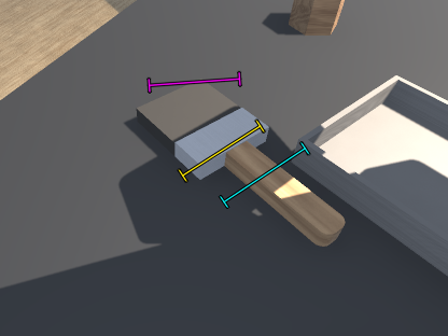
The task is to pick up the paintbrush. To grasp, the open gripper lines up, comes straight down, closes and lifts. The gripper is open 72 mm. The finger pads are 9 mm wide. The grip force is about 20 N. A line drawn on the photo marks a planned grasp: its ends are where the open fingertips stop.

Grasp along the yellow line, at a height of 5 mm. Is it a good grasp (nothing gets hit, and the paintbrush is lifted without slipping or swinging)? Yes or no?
Yes
